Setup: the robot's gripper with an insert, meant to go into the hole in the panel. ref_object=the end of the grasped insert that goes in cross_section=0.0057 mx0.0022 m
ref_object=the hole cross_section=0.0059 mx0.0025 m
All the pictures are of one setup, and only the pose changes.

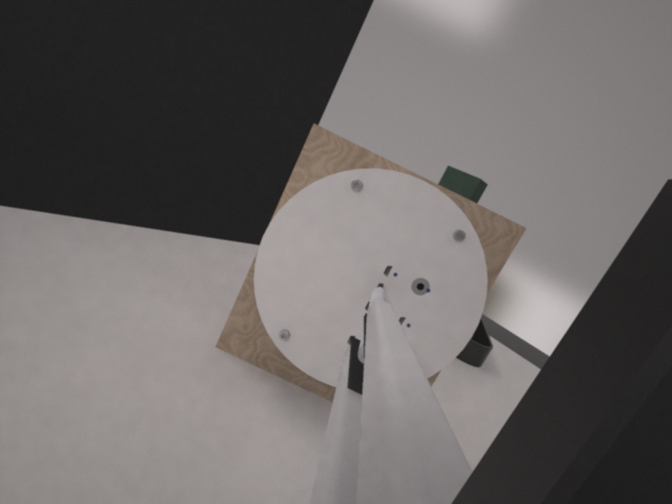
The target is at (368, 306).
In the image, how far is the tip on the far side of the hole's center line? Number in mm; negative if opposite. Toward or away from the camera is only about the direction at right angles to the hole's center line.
-10
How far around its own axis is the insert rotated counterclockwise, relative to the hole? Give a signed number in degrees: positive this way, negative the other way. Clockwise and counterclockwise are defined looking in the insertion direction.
0
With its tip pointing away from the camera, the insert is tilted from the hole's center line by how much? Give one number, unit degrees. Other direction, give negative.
3
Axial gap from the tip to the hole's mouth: 3 mm

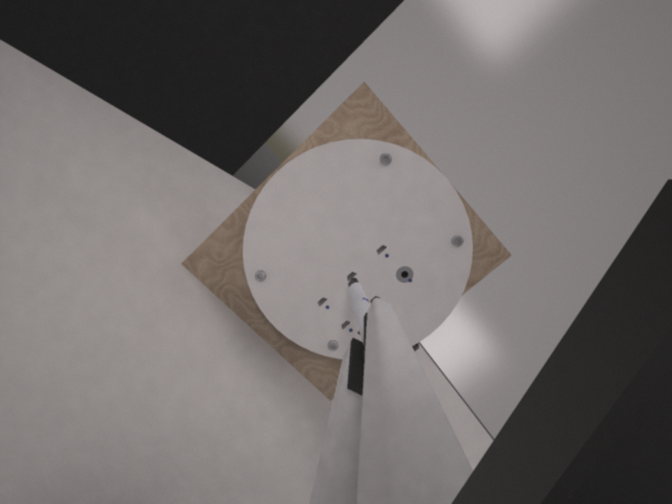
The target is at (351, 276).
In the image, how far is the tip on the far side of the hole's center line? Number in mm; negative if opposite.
0
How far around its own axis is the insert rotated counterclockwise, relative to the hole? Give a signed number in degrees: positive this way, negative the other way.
13
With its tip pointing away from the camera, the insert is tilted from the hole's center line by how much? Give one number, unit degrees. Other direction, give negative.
3
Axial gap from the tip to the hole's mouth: 9 mm

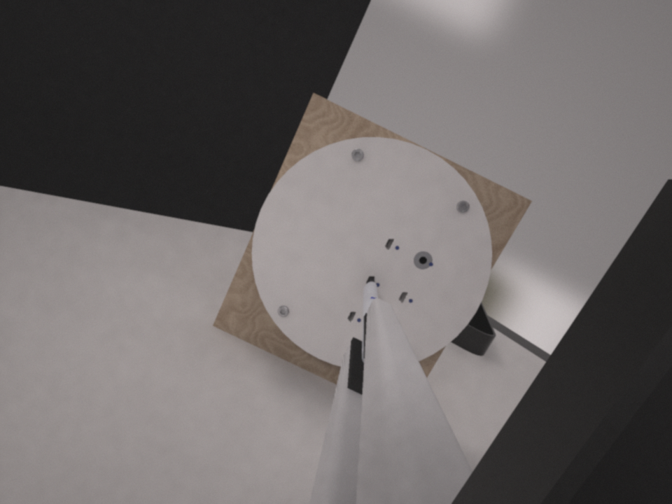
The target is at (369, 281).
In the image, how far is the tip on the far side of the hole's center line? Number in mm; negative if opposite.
0
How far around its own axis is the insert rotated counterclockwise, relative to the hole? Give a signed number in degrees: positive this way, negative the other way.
0
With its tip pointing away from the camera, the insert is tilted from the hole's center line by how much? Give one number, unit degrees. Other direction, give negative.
0
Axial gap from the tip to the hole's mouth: 0 mm

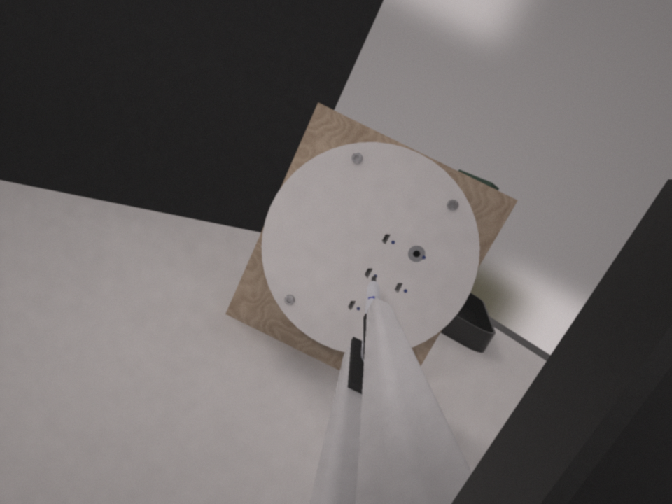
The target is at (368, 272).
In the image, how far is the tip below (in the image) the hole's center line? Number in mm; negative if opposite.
-1
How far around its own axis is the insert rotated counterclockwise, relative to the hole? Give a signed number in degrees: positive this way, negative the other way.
28
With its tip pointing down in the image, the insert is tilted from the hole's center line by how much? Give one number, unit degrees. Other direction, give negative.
-1
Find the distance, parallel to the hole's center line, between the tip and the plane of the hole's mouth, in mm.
Can't tell exactly from nearly end-on: probably 1 to 23 mm. A side view would settle it.

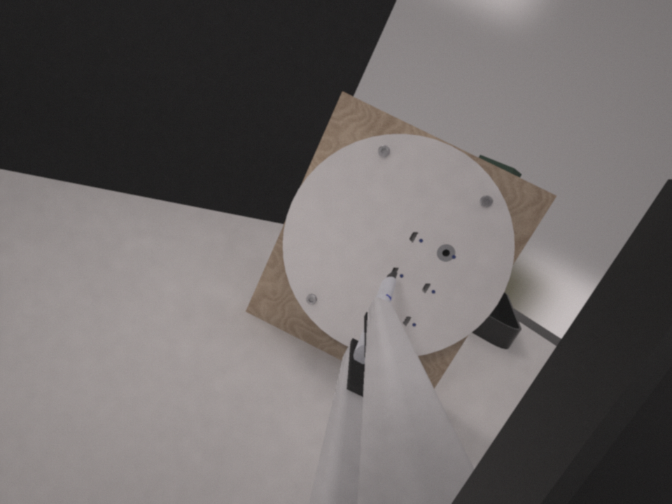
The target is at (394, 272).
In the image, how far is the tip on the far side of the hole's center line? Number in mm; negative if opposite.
-2
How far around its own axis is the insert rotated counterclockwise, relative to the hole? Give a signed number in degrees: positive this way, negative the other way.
-23
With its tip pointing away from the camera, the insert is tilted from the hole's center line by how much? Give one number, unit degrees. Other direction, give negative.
-2
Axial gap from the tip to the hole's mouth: 12 mm

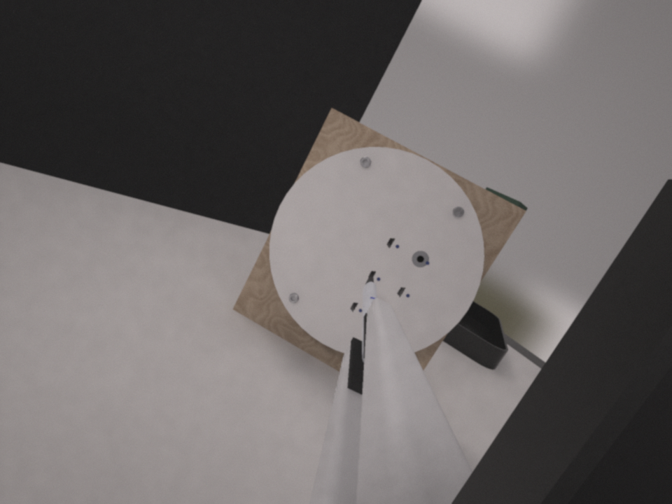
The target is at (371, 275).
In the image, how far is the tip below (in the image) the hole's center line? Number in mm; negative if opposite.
-2
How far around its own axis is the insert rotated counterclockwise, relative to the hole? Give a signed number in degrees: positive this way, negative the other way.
2
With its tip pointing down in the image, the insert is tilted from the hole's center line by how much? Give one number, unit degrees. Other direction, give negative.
-3
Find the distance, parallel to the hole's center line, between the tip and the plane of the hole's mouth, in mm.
Can't tell exactly from nearly end-on: probably 3 to 25 mm. A side view would settle it.

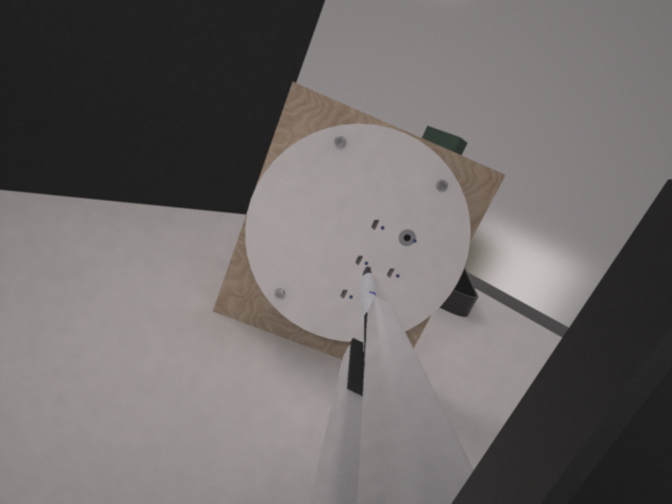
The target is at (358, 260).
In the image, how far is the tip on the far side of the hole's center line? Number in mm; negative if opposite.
1
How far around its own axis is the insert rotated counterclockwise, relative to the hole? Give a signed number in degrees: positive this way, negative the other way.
-3
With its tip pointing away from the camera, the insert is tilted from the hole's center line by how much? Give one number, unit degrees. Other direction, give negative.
1
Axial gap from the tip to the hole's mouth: 15 mm

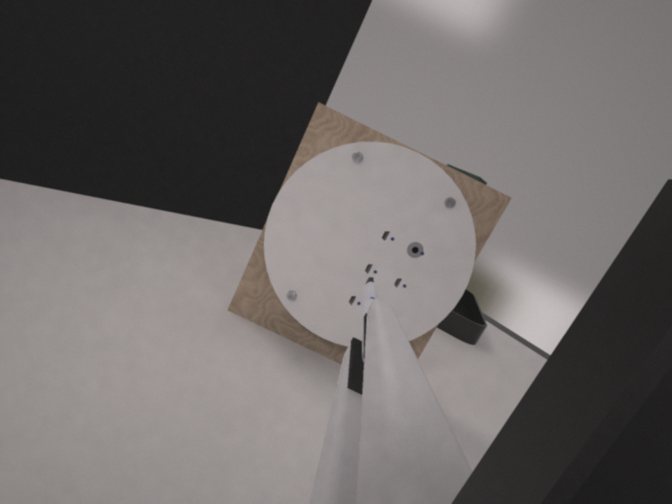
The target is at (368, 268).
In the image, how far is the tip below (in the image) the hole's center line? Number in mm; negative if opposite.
0
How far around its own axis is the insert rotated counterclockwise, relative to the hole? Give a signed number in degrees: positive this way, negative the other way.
0
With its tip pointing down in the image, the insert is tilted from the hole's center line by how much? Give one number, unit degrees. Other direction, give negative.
0
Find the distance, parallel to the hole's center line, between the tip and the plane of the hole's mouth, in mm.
Can't tell exactly from nearly end-on: probably 7 to 29 mm. A side view would settle it.
